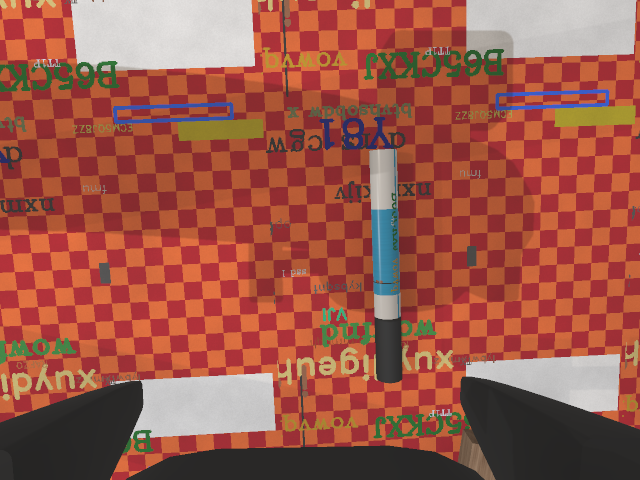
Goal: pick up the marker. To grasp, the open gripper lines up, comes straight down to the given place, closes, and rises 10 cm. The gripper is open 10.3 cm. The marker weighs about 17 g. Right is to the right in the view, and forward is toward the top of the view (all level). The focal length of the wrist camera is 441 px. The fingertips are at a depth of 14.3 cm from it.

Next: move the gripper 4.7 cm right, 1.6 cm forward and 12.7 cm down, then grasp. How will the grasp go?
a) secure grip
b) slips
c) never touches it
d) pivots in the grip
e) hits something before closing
a

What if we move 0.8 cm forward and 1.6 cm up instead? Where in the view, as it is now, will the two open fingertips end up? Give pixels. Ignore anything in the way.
[120, 395] and [481, 390]
